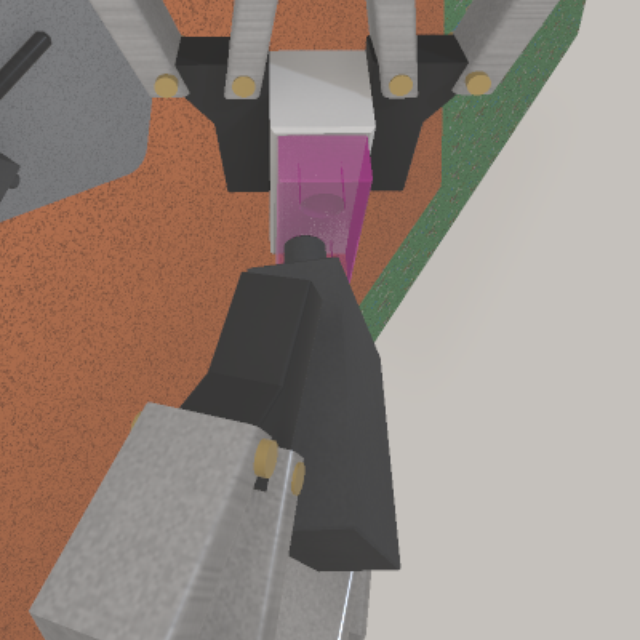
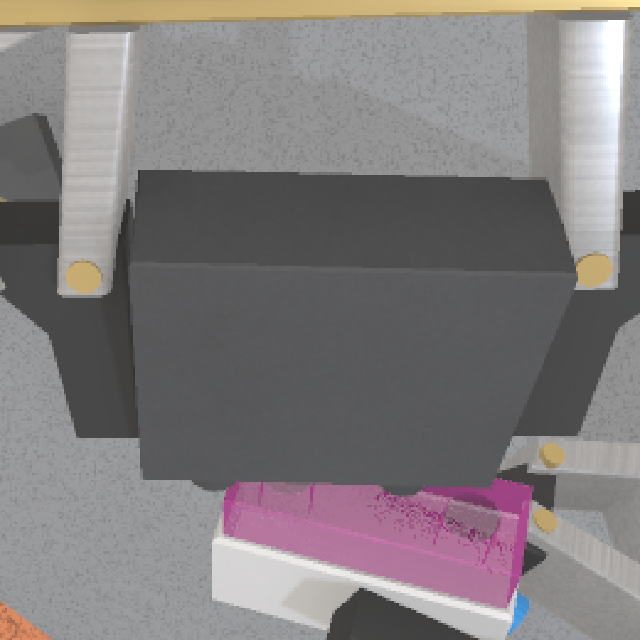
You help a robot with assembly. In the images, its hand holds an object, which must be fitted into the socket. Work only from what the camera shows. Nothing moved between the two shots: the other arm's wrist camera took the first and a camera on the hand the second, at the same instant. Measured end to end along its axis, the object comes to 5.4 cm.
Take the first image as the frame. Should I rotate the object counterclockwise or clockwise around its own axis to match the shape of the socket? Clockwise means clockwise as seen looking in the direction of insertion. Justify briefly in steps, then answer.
Across its leading end, its midline runs from [302, 279] to [338, 274]
Matched to the socket, that would run from [301, 276] to [339, 277]
So it's rolled about 16° counterclockwise
=> clockwise
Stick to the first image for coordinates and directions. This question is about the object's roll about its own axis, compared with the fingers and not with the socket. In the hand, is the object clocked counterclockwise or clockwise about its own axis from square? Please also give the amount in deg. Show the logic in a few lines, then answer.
Across its leading end, its midline runs from [302, 279] to [338, 274]
Square in the fingers, that would run from [302, 279] to [338, 274]
So it's rolled about 0°
=> 0°
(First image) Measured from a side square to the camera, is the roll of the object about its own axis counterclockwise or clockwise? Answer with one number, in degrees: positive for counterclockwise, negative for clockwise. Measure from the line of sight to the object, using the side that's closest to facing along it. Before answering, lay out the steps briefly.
Across its leading end, its midline runs from [302, 279] to [338, 274]
Square to the camera, that would run from [301, 277] to [339, 276]
So it's rolled about 11° counterclockwise
=> 11
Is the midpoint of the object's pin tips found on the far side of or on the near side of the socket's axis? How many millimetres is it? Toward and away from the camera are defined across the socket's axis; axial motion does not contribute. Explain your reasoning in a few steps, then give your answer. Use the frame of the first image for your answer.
The first image: leading end at [320, 276], socket at [318, 243]
The second image: leading end at [307, 473], socket at [378, 492]
Let g be the gap along the axis, d the offset away from the first image's camera, and s the offset to the right in the first image
s ≈ 0.0 mm
In the first image it looks 7.4 mm out along the axis: 0.87 g + 0.48 d = 7.4
In the second image it looks -11.7 mm across the axis (right is positive): -1.0 d + 0.08 s = -11.7
Solving: g = 2.1 mm, d = 11.7 mm
=> 11.7 mm to the far side
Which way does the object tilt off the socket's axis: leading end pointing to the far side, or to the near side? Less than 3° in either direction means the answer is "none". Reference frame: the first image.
none
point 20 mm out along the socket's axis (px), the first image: [323, 334]
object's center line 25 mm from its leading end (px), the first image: [325, 388]
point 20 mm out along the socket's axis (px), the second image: [395, 418]
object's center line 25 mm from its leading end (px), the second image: [323, 373]
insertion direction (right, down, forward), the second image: [0.01, 0.62, 0.79]
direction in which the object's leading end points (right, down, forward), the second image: [-0.01, 0.63, 0.78]
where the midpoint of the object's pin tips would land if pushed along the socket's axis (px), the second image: [306, 480]
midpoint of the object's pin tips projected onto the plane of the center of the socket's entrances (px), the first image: [319, 269]
